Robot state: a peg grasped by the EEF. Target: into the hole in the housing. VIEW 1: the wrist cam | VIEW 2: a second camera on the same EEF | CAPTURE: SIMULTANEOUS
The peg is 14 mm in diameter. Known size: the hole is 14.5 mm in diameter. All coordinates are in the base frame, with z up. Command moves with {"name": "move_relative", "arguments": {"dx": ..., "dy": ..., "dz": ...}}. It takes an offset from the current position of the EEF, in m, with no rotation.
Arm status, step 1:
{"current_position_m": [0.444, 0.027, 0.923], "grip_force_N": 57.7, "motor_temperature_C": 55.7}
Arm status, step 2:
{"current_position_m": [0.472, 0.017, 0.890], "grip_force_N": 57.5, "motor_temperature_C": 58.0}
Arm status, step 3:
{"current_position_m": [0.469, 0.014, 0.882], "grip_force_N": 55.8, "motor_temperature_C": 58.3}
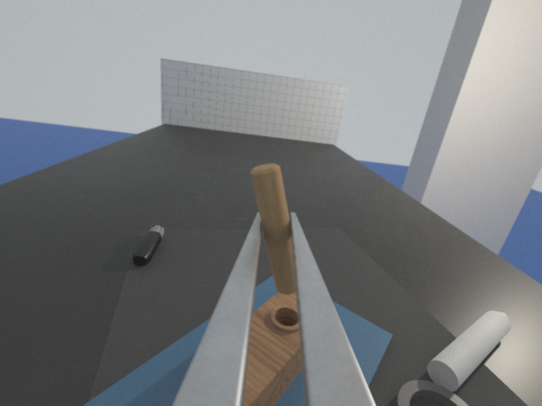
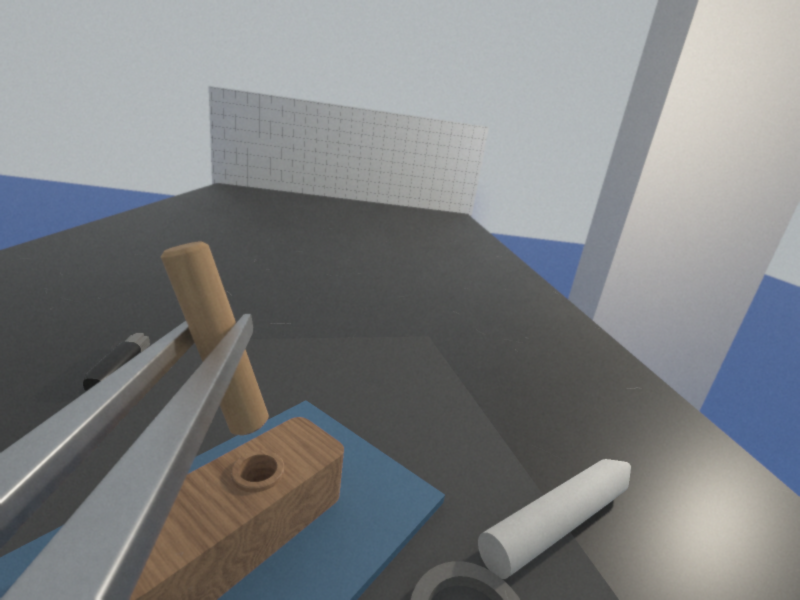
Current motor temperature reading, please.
58.3 C

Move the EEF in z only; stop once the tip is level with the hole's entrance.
{"name": "move_relative", "arguments": {"dx": 0.000, "dy": 0.000, "dz": -0.021}}
